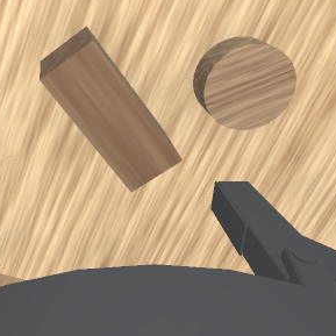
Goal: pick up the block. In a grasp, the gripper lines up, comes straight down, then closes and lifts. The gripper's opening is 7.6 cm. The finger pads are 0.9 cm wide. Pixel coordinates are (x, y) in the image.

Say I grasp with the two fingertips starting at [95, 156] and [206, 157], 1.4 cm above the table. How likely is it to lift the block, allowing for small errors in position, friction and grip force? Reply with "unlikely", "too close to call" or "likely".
unlikely
